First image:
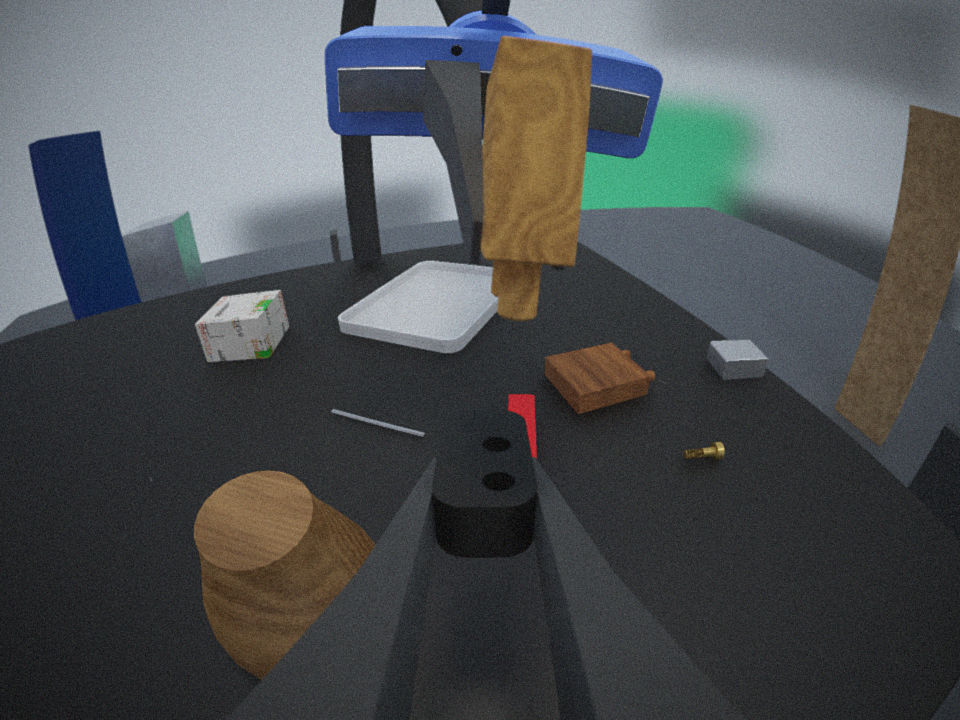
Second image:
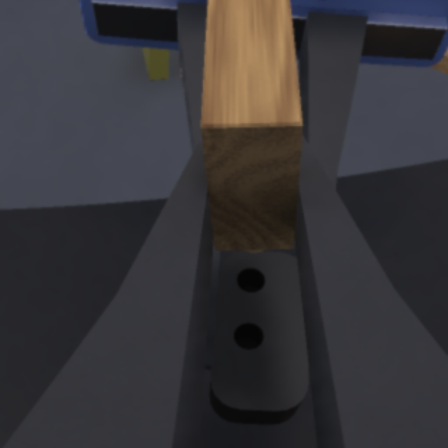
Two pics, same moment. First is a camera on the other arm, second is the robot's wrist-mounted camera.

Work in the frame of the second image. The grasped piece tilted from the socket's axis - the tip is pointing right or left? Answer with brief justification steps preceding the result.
Tip at (253, 206)
30 mm back along its center line: (251, 116)
If it were straight, that would be at (266, 116)
The difference has a component of 14.5 px left
At about 5.51 px/mm, that's 14.5 / 5.51 = 2.6 mm
Its tail end leans asin(2.6 / 30) = 5° that way, so its tip points right
Answer: Right
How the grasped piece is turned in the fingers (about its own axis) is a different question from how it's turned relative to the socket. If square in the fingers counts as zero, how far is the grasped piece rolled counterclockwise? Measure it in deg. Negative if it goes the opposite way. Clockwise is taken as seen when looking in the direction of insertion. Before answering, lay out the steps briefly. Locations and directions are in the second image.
Across its tip, its midline runs from (237, 206) to (269, 205)
Square in the fingers, that would run from (237, 206) to (269, 205)
So it's rolled about 0°
Answer: 0
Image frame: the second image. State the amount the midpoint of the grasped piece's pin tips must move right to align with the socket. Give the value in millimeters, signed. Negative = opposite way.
3.1
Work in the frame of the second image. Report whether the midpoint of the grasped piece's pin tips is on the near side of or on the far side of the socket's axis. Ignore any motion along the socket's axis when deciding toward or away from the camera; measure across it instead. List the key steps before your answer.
The second image: tip at (253, 206), socket at (249, 307)
The first image: tip at (511, 305), socket at (497, 461)
Let g be the gap along the axis, d the offset away from the second image's camera, and s the offset to the right in the second image
s ≈ -3.1 mm
In the second image it looks 22.0 mm out along the axis: 0.41 g + 0.91 d + 0.02 s = 22.0
In the first image it looks 30.9 mm out along the axis: 0.83 g - 0.55 d + 0.04 s = 30.9
Solving: g = 41.2 mm, d = 5.7 mm
Answer: Far side
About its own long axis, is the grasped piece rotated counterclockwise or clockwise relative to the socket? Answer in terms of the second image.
Counterclockwise
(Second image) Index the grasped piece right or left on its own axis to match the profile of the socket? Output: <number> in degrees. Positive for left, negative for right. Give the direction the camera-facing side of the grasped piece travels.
3
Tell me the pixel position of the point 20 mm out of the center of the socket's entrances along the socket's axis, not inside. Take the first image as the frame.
(498, 388)
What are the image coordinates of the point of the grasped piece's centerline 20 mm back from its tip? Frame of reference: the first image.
(520, 205)
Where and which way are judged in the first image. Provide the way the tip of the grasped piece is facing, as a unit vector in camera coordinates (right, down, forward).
[-0.07, 0.93, 0.35]
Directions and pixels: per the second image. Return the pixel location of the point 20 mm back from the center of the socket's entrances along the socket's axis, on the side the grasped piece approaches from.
(256, 274)
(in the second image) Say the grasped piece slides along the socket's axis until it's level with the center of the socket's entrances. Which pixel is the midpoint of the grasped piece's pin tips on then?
(241, 287)
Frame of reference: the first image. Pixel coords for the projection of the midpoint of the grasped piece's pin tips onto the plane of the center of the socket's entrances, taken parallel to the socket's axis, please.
(508, 475)
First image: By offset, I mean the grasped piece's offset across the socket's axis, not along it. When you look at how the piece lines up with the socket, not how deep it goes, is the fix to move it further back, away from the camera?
Yes
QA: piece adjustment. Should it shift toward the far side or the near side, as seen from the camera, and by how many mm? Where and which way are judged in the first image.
Far side, 5.9 mm
